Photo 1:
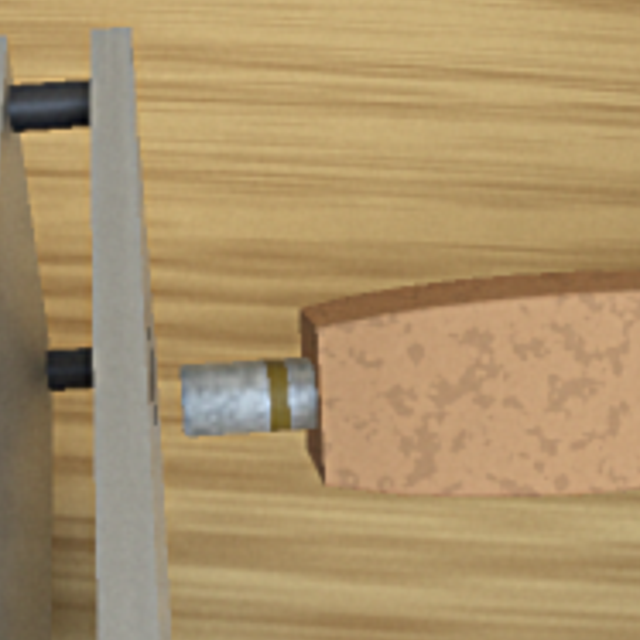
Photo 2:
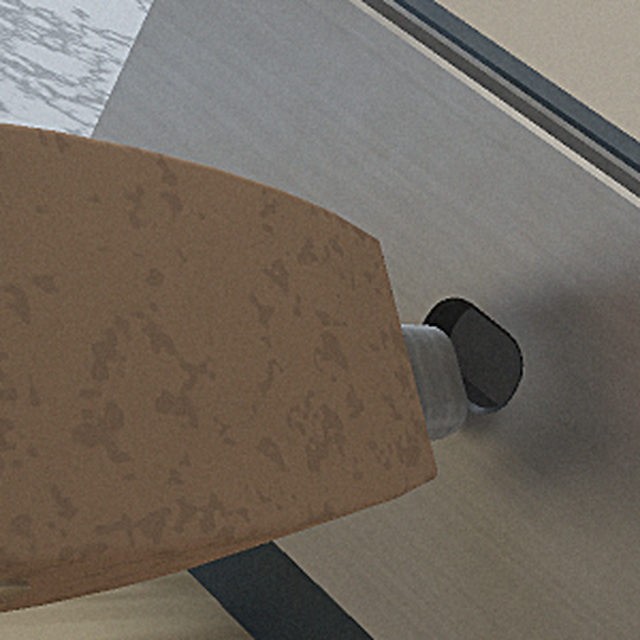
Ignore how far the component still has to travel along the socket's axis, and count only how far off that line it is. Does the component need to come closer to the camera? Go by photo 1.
Yes.

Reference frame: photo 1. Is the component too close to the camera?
No.

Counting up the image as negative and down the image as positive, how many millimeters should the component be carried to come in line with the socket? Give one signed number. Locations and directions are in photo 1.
-2.3 mm
